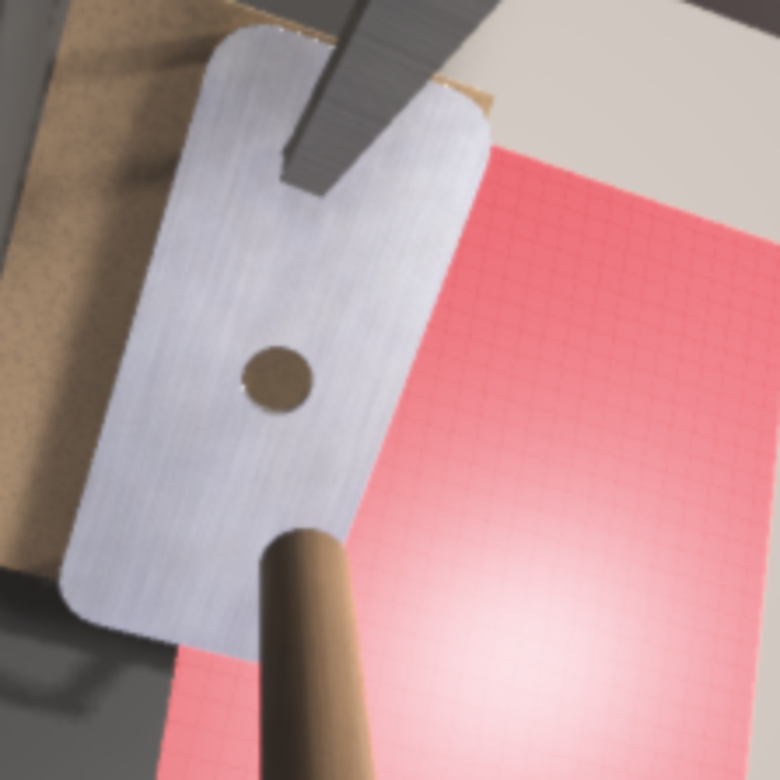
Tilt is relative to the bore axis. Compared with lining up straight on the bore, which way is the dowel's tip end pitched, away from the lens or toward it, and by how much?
Toward the lens, 5°

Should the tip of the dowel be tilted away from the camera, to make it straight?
Yes

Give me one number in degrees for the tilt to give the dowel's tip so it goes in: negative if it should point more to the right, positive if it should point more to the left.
+3°

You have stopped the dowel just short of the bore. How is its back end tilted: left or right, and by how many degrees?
Left, 3°

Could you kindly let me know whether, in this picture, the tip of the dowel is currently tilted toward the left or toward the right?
The tip is tilted toward the right.
